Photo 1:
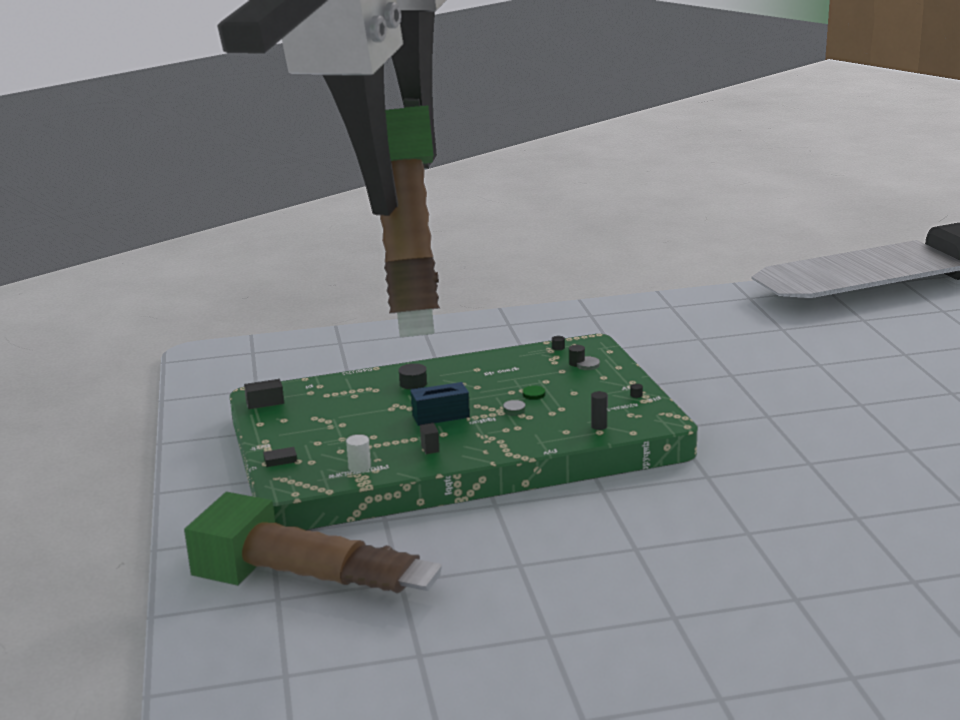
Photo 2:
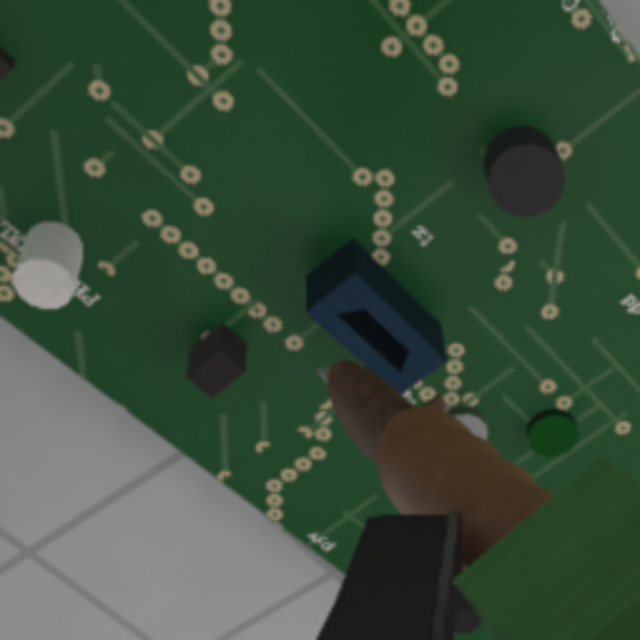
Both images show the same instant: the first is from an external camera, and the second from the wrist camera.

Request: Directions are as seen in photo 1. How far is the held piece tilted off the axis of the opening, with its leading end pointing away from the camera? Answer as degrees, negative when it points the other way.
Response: -24

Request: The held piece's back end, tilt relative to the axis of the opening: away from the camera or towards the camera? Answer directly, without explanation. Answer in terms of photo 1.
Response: away

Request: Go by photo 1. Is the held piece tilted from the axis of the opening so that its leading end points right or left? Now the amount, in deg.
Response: right, 3°

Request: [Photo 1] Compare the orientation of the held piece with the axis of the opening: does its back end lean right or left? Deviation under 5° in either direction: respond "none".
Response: none

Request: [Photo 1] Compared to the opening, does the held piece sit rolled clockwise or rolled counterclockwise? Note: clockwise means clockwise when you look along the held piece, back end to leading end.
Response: clockwise

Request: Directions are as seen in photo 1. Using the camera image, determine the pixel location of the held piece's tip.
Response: [417, 335]

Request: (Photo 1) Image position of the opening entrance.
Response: [439, 391]

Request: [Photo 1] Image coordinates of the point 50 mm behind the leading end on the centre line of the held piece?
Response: [395, 127]

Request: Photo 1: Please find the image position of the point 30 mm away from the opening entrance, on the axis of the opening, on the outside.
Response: [433, 276]

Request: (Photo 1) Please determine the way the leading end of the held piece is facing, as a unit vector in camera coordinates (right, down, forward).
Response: [0.10, 0.99, 0.01]

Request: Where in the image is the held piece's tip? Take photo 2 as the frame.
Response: [350, 396]

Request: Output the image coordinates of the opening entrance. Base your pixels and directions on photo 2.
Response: [378, 337]

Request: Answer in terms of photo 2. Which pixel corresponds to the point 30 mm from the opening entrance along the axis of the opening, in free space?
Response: [392, 535]

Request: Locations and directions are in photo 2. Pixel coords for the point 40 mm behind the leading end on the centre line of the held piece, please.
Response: [574, 592]

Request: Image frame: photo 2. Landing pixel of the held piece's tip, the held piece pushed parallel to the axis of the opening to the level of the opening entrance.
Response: [346, 304]

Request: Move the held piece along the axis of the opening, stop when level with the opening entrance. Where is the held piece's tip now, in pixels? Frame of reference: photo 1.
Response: [420, 393]
